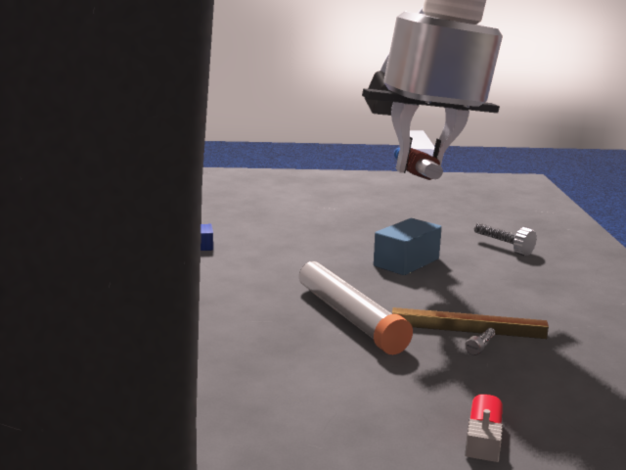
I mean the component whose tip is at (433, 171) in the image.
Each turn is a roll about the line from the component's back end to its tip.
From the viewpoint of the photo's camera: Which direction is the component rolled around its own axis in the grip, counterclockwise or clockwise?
clockwise
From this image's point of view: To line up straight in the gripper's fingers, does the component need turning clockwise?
no
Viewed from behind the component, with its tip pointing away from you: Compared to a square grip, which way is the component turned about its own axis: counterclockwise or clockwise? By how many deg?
counterclockwise, 13.2 deg
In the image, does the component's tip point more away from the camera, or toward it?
toward
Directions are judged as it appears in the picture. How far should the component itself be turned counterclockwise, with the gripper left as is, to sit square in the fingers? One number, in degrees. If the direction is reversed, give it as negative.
13.2
